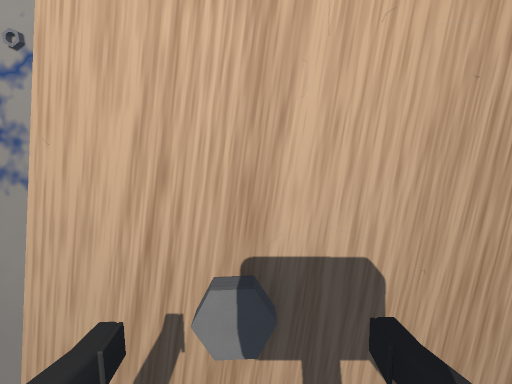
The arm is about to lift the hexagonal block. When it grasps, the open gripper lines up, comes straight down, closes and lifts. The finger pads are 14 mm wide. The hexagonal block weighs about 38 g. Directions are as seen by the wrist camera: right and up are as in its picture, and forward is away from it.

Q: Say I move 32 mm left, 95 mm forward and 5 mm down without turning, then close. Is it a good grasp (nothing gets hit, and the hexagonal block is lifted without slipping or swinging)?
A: No

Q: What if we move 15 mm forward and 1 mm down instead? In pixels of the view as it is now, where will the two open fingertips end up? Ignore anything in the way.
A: (138, 325) and (357, 322)

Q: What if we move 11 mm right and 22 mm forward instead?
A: (168, 317) and (376, 313)
